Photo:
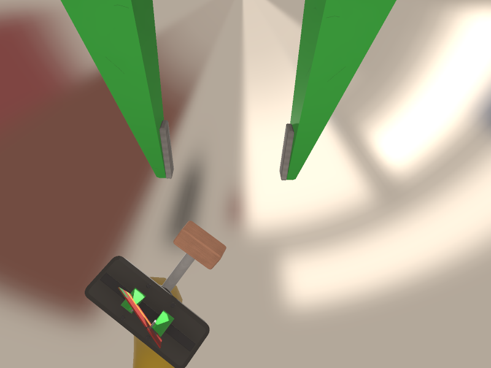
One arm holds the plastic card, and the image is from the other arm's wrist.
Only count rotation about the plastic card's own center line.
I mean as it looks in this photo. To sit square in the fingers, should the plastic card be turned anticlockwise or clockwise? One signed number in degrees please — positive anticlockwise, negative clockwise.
15
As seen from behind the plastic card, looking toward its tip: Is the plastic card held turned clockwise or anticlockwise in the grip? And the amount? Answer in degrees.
anticlockwise, 15°
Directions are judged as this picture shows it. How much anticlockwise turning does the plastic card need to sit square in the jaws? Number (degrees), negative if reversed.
15
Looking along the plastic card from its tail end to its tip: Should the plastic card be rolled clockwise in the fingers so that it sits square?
yes
